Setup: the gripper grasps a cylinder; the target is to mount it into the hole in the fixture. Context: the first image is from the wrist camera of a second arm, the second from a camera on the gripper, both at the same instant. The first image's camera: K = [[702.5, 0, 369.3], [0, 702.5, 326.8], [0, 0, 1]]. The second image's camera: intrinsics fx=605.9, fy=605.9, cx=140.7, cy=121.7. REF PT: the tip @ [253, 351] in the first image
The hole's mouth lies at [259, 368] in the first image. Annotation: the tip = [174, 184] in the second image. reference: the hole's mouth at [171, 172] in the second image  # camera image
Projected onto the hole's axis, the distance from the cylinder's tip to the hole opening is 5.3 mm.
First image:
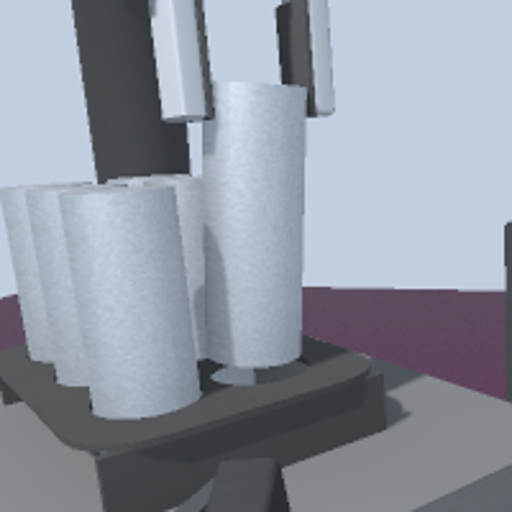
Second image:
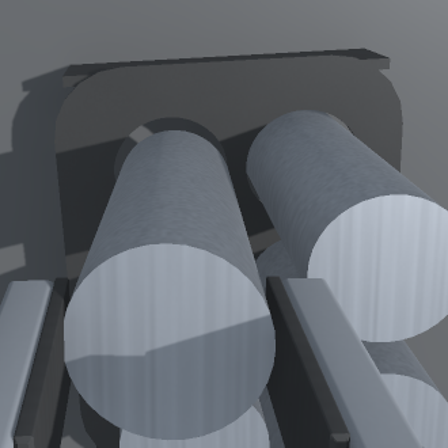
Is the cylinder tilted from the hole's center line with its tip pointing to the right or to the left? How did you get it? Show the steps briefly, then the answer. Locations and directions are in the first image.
Tip at [253, 351]
50 mm back along its center line: [254, 192]
If it were straight, that would be at [237, 192]
The difference has a component of 16.4 px to the right
At about 3.39 px/mm, that's 16.4 / 3.39 = 4.8 mm
Its rear end leans asin(4.8 / 50) = 6° that way, so its tip points to the left
Answer: left

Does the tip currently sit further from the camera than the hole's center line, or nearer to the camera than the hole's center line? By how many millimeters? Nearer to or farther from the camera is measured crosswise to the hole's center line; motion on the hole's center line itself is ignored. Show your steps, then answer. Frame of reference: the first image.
The first image: tip at [253, 351], hole at [259, 368]
The second image: tip at [174, 184], hole at [171, 172]
Let g be the gap along the axis, d the offset away from the first image's camera, and s the offset to the right in the first image
s ≈ -1.2 mm
In the first image it looks 5.4 mm out along the axis: 0.95 g + 0.3 d = 5.4
In the second image it looks 3.2 mm out along the axis: 0.34 g + 0.79 d - 0.51 s = 3.2
Solving: g = 5.4 mm, d = 1.0 mm
Answer: further, 1.0 mm

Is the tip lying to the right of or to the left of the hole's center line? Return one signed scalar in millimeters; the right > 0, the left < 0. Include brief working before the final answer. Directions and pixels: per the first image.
Tip at [253, 351], hole at [259, 368]
Gap along the axis ≈ 5.3 mm
Pushed straight in, it lands at [255, 367]
Its miss has a component of 3.9 px to the left
Scale that way ≈ 3.17 px/mm
Offset = 3.9 / 3.17 = 1.2 mm
Answer: -1.2

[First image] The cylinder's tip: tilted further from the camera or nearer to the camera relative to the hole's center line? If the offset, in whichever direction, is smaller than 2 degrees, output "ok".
further
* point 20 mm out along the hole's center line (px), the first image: [253, 307]
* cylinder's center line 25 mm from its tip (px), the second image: [173, 214]
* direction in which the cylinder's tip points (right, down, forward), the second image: [0.07, -0.18, 0.98]
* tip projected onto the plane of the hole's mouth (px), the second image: [173, 177]

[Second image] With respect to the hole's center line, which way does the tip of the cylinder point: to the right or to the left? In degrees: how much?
right, 3 degrees

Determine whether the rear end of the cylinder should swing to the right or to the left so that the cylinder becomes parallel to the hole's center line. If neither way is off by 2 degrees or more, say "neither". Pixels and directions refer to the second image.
right

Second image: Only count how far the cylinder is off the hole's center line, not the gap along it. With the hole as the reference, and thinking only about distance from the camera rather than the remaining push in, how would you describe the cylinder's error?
Further from the camera than the target
